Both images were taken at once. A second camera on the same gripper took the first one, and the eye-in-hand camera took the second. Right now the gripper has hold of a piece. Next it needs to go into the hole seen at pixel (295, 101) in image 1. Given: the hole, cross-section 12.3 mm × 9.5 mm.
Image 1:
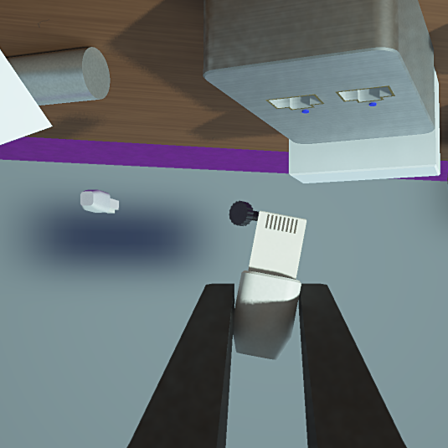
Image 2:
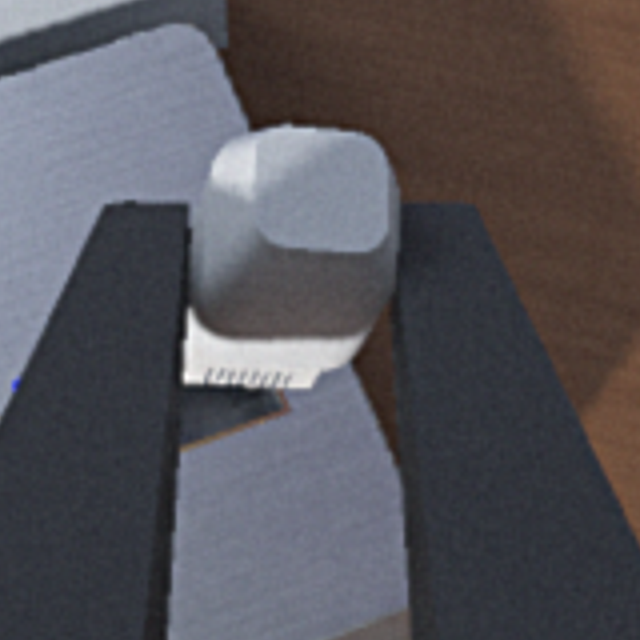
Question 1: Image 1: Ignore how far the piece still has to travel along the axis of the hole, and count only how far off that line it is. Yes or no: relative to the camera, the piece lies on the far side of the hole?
No
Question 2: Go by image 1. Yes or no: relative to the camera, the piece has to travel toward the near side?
No
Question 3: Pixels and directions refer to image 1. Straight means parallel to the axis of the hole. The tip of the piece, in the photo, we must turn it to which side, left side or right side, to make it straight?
left
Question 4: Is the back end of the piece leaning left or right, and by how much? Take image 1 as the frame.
Left, 11°
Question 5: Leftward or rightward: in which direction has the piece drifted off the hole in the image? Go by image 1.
Leftward
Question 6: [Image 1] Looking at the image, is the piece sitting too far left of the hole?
Yes
